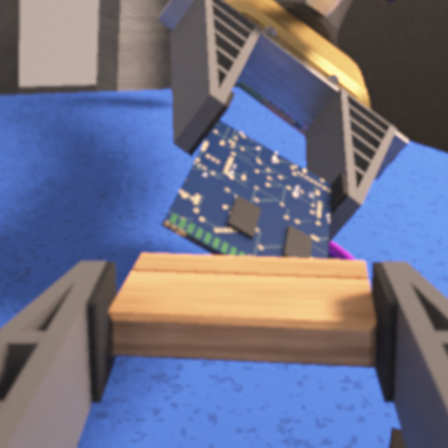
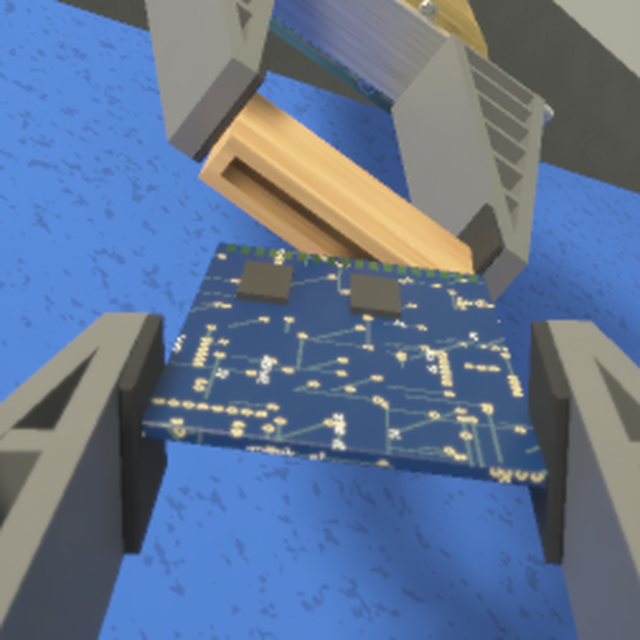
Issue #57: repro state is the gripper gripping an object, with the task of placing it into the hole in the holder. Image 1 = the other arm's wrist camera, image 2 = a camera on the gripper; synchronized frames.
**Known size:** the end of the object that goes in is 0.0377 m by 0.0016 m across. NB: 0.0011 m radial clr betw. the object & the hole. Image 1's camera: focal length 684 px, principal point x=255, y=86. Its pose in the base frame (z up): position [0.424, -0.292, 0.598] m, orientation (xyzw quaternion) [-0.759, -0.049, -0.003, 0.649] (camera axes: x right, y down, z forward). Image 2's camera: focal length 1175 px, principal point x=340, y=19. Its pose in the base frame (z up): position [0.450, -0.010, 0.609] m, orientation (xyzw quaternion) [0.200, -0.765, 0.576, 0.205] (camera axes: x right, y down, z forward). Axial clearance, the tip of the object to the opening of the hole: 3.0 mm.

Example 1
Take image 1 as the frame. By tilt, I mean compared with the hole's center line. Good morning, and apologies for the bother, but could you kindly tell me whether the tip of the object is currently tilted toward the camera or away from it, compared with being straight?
Away

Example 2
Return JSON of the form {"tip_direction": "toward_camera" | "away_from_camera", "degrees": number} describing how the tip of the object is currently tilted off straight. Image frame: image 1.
{"tip_direction": "away_from_camera", "degrees": 8}

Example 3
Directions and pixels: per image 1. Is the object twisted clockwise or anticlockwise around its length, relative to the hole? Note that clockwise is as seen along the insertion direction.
anticlockwise

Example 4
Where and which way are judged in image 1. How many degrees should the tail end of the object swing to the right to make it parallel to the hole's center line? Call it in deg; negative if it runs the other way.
-1

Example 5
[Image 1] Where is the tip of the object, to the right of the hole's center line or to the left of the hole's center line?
left

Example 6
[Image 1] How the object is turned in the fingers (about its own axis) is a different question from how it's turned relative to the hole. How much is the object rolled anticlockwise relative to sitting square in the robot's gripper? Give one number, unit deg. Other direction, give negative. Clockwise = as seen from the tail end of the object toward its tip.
-6
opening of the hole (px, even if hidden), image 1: x=252, y=276
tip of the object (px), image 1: x=242, y=268
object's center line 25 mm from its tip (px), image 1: x=258, y=209
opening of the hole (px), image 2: x=339, y=246
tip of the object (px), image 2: x=350, y=263
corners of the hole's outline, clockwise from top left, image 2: x=235, y=155, x=457, y=316, x=440, y=335, x=219, y=175
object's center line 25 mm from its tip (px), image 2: x=348, y=326
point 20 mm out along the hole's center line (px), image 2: x=330, y=311
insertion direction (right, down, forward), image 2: [0.06, -0.23, 0.97]
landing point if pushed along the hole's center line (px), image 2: x=351, y=254
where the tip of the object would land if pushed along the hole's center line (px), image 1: x=241, y=275

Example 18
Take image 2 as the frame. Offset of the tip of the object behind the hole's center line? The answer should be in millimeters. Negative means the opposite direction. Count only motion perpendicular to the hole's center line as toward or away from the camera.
1

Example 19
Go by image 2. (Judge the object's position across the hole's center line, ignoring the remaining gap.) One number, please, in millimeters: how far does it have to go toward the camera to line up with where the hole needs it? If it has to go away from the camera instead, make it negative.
+1 mm
